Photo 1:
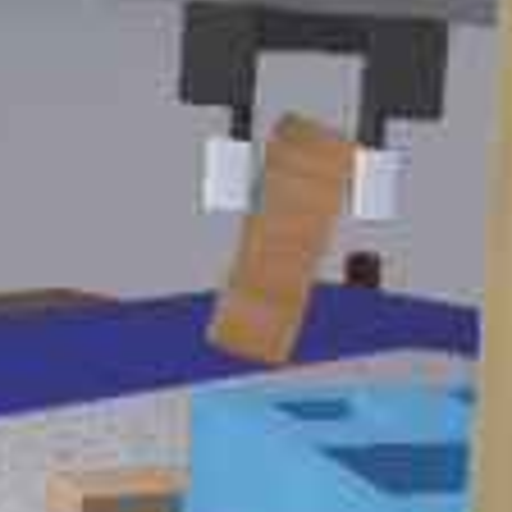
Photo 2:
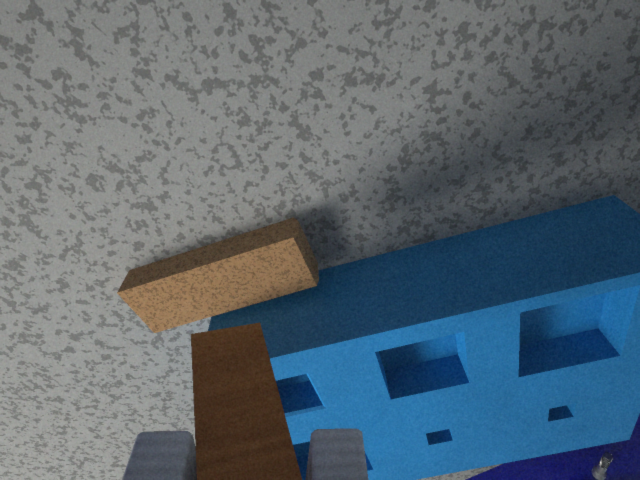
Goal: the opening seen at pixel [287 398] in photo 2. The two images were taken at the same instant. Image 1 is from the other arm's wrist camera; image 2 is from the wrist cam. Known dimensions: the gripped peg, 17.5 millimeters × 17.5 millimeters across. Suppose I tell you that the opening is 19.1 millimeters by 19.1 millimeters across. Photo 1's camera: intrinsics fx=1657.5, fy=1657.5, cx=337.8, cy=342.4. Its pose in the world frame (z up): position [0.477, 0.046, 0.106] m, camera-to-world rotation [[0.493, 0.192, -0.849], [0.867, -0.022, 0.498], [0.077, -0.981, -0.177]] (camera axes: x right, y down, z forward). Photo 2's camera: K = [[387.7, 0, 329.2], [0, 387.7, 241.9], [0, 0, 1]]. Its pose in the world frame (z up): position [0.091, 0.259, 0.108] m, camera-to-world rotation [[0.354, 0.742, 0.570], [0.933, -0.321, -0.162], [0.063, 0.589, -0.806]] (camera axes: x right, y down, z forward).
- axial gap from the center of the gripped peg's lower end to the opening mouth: 0.4 cm
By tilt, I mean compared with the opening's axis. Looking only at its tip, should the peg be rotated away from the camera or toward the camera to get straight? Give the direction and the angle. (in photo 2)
Toward the camera, 8°
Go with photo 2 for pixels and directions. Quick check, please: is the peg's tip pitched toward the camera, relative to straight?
No
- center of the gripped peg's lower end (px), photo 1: (243, 354)
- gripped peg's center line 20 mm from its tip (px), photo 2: (237, 411)
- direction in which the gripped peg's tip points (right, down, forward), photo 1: [-0.32, 0.95, 0.04]
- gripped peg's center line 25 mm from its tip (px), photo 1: (280, 245)
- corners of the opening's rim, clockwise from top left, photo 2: (248, 388), (306, 375), (323, 407), (270, 418)
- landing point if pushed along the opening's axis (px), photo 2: (229, 338)
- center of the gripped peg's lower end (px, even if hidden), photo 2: (227, 349)
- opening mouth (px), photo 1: (327, 407)
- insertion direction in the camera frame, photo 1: [-0.08, 0.98, 0.18]
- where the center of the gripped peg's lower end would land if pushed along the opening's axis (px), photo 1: (242, 372)
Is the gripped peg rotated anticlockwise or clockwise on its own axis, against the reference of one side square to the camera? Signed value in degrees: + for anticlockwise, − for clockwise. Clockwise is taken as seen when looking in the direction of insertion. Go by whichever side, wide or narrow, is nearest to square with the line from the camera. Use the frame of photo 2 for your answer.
-3
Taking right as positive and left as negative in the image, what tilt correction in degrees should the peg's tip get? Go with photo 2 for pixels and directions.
14°
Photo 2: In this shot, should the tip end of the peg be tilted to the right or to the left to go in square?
It should be tilted to the right.
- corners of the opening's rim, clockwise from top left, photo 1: (265, 397), (350, 395), (390, 417), (302, 419)
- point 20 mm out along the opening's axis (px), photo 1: (334, 309)
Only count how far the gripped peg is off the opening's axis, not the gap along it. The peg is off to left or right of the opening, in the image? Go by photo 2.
Left
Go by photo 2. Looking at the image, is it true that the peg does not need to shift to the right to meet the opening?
No
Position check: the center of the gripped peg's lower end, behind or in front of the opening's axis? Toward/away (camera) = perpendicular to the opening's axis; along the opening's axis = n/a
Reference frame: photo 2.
in front
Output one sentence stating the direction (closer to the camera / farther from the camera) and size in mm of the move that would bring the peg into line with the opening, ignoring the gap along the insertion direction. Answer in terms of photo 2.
Move it 28 mm farther from the camera.
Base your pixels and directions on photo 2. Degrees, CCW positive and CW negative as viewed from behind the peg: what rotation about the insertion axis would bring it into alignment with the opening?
21°
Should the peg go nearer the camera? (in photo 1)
Yes
